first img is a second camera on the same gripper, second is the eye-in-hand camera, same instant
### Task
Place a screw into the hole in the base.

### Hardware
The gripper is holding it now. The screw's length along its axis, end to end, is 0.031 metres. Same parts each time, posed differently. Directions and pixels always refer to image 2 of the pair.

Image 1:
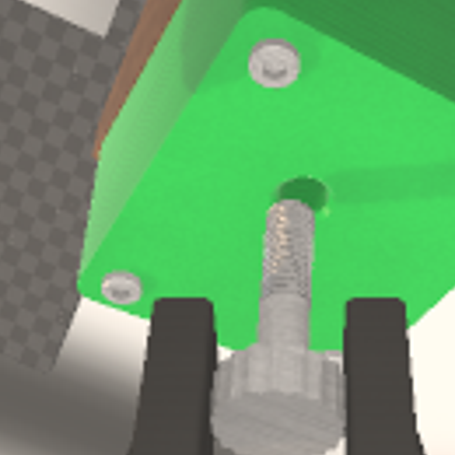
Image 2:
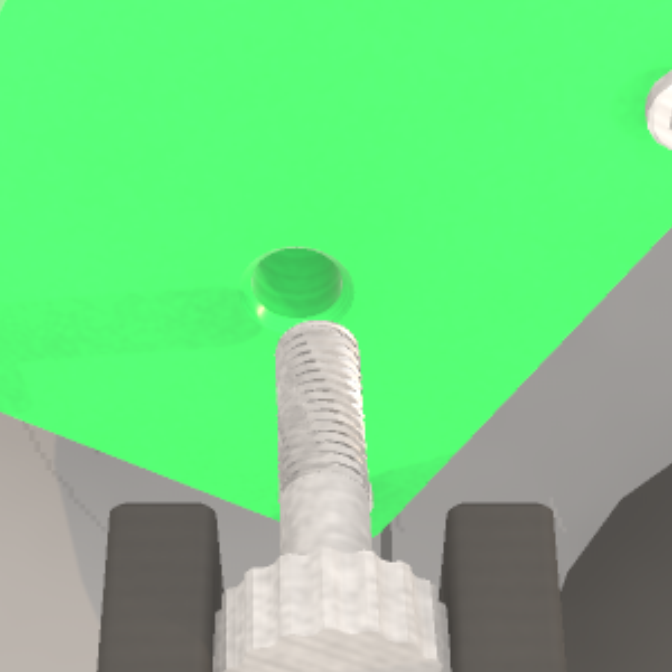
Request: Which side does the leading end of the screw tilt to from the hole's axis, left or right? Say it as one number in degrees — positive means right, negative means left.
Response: -2
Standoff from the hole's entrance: 4 mm

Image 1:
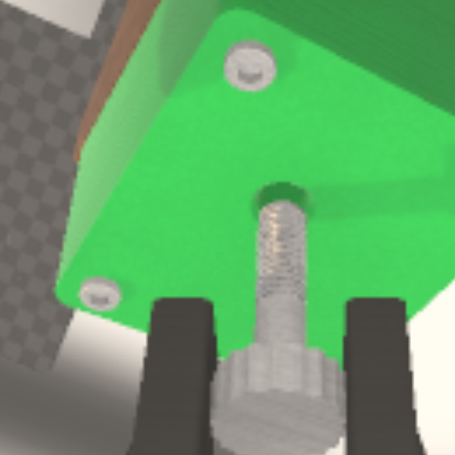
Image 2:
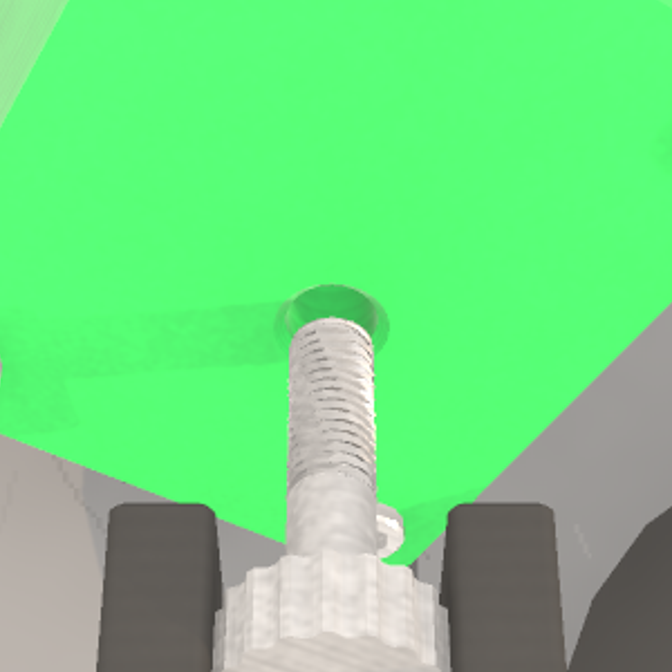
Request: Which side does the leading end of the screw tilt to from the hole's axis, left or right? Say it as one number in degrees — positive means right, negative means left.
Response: 0
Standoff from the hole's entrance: 2 mm

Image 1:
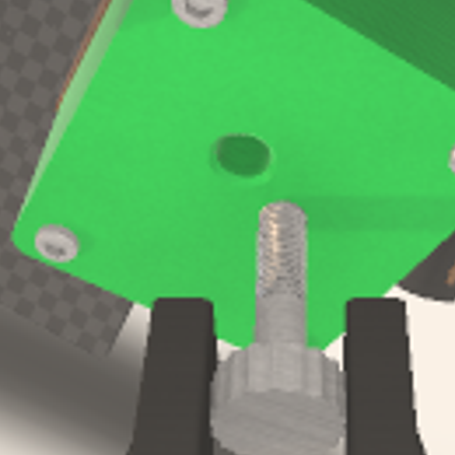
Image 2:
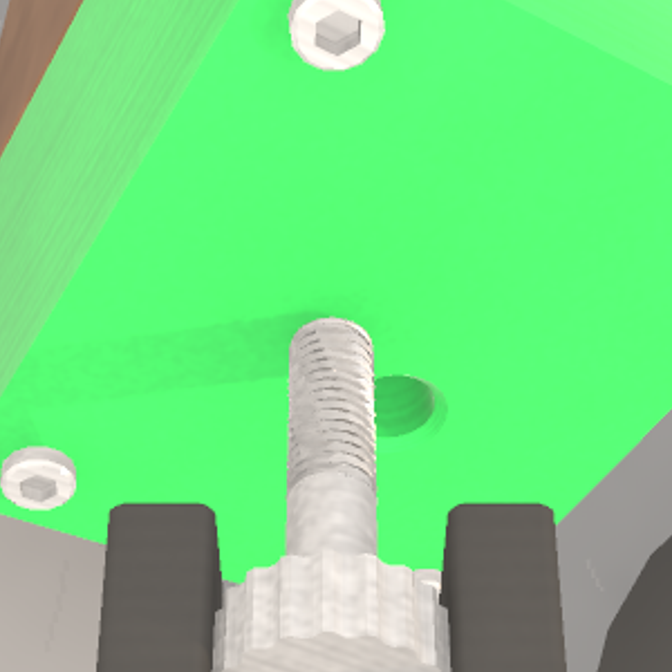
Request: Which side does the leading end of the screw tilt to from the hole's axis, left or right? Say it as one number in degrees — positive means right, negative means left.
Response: 6
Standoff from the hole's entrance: 1 mm

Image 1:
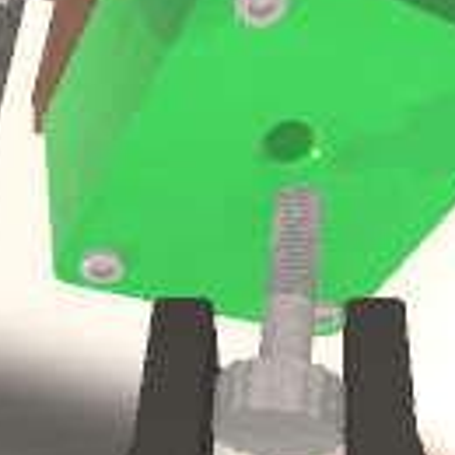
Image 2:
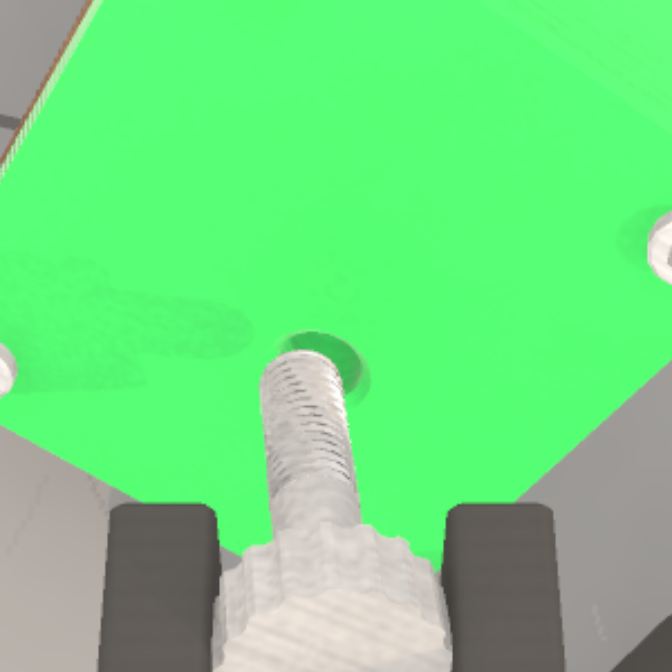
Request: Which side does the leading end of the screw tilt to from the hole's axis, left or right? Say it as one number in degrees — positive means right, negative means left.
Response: -13
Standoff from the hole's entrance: 5 mm

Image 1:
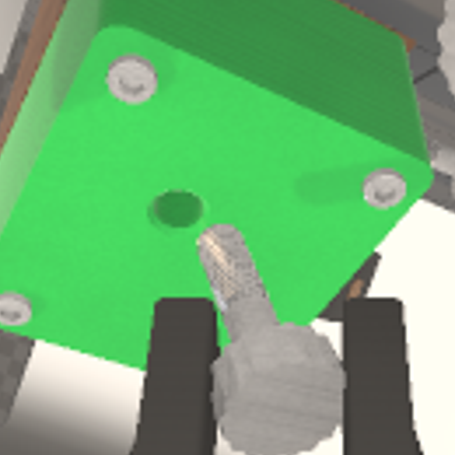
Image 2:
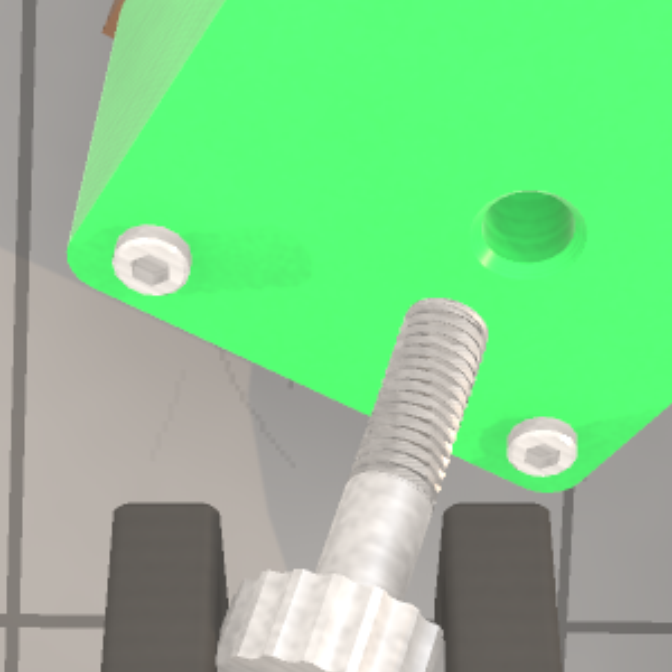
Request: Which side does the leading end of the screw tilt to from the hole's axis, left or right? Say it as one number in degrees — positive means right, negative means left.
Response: 13
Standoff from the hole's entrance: 7 mm

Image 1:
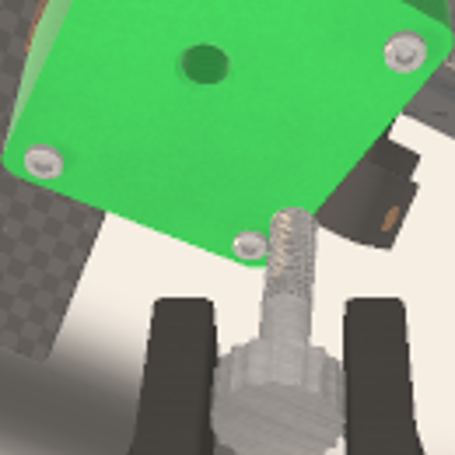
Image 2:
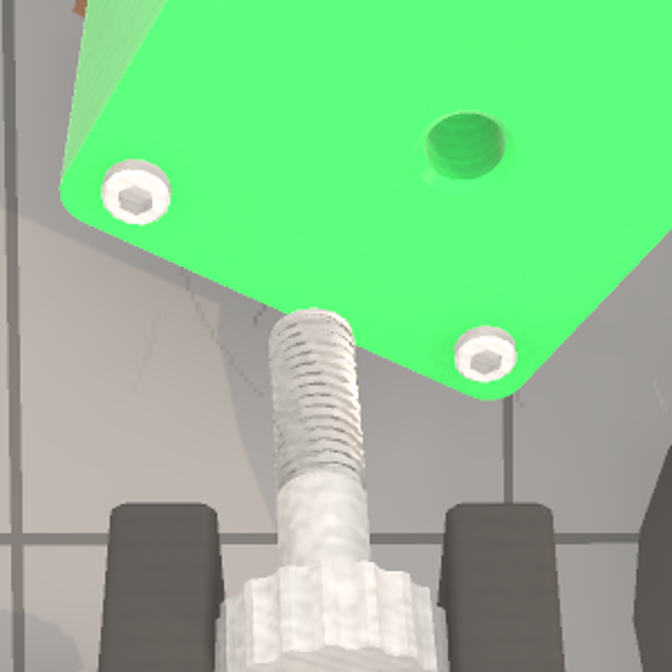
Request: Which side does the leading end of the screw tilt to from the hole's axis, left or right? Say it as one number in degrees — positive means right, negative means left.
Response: -3
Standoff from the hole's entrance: 25 mm
